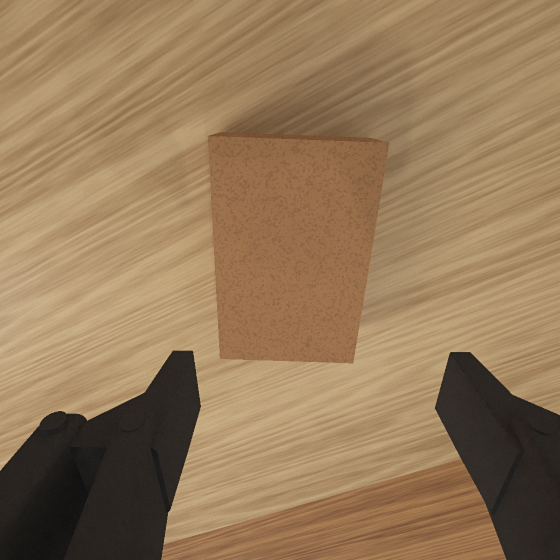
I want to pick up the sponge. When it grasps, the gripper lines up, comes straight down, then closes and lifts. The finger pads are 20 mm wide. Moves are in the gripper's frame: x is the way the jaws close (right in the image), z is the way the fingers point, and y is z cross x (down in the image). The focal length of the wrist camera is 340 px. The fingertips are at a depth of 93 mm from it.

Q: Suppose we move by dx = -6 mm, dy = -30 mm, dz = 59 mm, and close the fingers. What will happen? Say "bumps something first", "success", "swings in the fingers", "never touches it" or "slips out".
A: success

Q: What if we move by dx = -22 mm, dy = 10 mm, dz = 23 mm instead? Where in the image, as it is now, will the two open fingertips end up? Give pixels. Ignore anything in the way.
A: (152, 353) and (344, 354)

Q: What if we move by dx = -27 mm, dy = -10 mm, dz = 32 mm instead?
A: (138, 291) and (331, 292)

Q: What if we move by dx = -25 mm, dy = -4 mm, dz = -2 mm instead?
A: (99, 373) and (350, 375)

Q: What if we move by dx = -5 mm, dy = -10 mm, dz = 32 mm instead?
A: (199, 293) and (393, 294)

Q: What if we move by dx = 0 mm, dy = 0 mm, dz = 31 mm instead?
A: (216, 319) and (405, 320)

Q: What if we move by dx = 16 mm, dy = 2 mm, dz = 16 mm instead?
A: (259, 351) and (470, 352)

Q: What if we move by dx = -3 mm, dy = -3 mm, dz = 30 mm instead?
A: (208, 314) and (399, 314)

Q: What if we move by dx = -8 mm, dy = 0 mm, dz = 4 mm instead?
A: (172, 371) and (408, 372)
